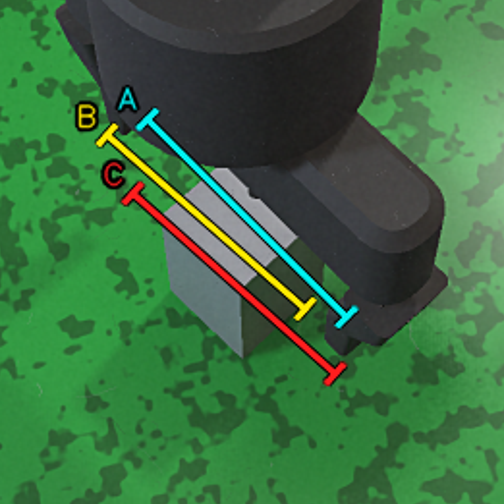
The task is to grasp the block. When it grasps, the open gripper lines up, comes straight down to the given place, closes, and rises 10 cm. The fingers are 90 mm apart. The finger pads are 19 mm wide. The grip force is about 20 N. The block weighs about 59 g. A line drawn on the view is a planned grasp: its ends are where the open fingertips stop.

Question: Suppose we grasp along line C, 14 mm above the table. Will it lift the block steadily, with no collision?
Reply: Yes
